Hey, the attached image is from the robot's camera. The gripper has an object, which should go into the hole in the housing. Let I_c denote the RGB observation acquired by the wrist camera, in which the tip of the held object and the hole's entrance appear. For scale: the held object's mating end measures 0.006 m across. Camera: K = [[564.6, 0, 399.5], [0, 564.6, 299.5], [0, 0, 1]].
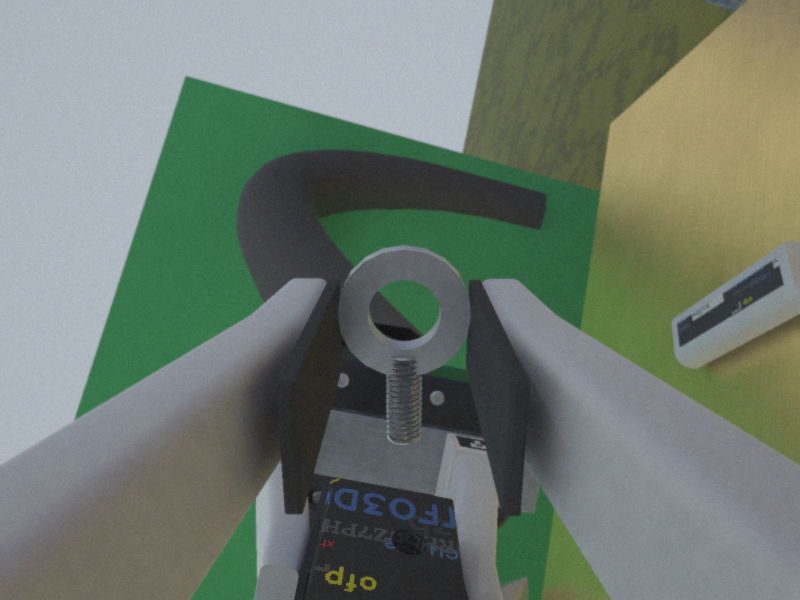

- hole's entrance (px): (410, 541)
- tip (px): (403, 436)
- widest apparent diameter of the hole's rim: 38 px
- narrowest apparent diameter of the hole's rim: 25 px
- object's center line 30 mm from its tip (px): (404, 266)
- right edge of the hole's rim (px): (428, 546)
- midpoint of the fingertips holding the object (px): (404, 323)
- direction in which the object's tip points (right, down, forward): [0.00, 0.96, 0.29]
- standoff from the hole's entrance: 20.5 mm
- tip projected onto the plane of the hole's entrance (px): (381, 536)
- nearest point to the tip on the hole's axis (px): (433, 442)

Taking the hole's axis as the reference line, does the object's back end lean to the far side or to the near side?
near side

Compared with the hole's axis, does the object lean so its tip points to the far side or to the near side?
far side

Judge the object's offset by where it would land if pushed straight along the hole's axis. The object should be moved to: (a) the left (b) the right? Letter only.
b

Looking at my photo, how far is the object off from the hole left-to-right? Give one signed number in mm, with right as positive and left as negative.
-5.2 mm
